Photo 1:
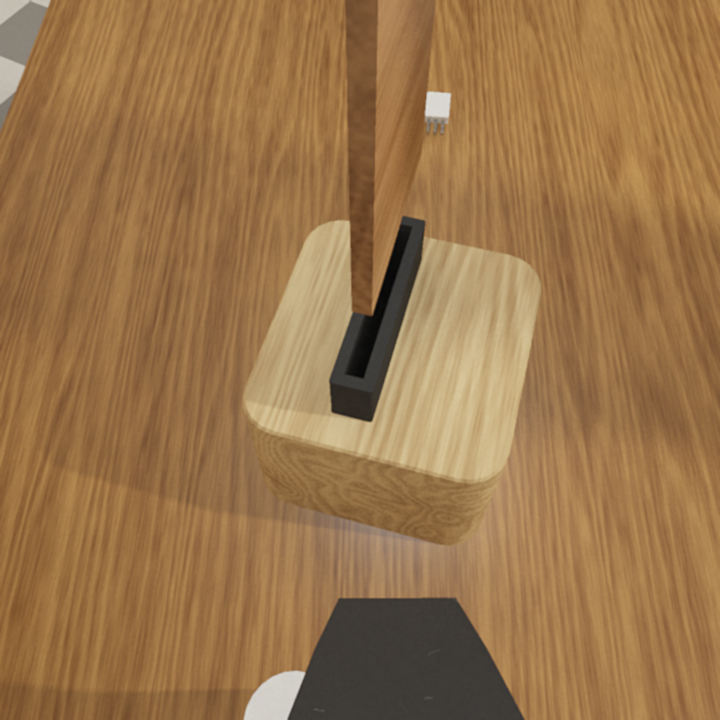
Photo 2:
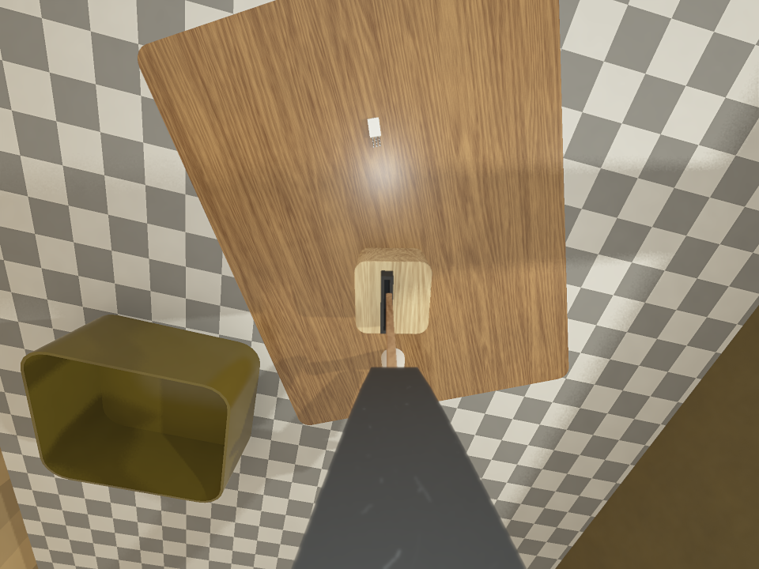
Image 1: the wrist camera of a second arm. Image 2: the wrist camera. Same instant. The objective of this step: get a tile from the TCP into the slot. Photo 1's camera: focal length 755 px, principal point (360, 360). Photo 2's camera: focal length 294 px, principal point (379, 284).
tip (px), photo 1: (389, 226)
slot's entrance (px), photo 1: (380, 295)
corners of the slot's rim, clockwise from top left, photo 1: (395, 222), (412, 226), (363, 379), (344, 374)
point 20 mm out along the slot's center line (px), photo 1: (382, 235)
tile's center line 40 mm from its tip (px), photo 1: (397, 42)
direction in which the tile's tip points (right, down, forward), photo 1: [0.00, 0.52, 0.86]
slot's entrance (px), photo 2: (386, 306)
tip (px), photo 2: (389, 321)
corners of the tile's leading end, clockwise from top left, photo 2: (386, 293), (391, 293), (391, 348), (386, 348)
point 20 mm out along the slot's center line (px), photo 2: (387, 318)
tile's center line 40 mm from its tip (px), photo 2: (390, 356)
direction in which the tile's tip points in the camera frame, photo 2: [0.01, -0.36, 0.93]
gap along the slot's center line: 23.4 mm
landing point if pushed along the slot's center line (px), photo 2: (388, 306)
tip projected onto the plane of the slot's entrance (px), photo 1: (385, 299)
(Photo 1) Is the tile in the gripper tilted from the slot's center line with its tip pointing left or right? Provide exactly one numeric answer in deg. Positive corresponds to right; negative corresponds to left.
0
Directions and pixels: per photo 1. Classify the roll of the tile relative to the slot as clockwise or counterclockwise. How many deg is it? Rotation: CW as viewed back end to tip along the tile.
counterclockwise, 1°
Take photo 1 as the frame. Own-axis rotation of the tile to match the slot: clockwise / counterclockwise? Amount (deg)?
clockwise, 1°
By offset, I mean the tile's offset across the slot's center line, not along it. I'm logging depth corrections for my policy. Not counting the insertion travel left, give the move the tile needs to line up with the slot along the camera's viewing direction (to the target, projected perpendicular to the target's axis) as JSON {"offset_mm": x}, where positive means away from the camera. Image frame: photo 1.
{"offset_mm": 0.8}
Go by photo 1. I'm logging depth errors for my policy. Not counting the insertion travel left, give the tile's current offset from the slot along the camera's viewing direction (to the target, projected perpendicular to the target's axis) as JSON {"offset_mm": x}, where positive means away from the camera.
{"offset_mm": -0.8}
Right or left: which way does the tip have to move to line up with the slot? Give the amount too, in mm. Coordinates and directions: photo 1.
left, 1.2 mm
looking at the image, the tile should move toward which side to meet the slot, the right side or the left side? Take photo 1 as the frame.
the left side
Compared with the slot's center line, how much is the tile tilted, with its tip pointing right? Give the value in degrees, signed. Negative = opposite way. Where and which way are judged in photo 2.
0
